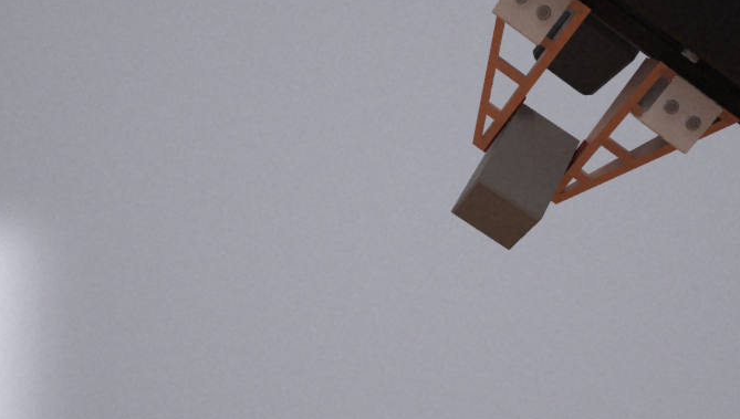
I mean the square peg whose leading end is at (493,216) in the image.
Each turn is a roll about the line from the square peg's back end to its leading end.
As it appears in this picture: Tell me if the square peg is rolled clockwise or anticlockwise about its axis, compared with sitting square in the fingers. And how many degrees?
Anticlockwise, 2 degrees
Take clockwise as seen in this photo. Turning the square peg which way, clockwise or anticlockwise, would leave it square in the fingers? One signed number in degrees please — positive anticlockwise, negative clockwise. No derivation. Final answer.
-2
